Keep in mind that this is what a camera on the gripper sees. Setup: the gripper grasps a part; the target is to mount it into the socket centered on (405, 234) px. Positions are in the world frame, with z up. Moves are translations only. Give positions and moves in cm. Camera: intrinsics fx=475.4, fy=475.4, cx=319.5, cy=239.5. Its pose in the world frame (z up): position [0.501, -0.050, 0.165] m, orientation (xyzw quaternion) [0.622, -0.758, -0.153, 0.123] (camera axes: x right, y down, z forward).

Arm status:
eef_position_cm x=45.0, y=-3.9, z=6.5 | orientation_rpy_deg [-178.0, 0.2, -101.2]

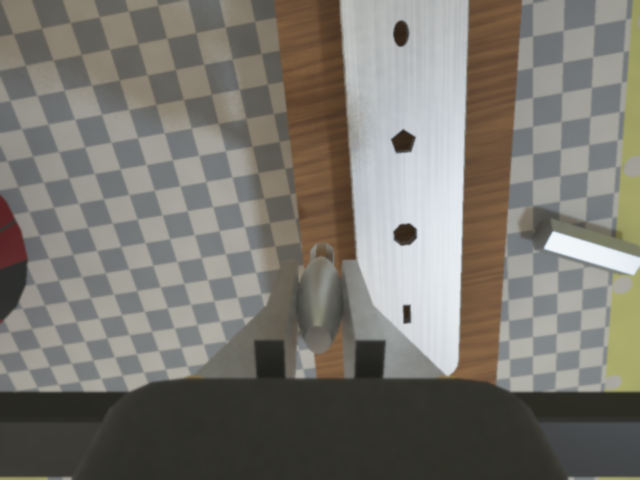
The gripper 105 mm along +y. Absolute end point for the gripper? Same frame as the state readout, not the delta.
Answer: x=45.0, y=6.6, z=6.5

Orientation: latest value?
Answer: [-178.0, 0.2, -101.2]
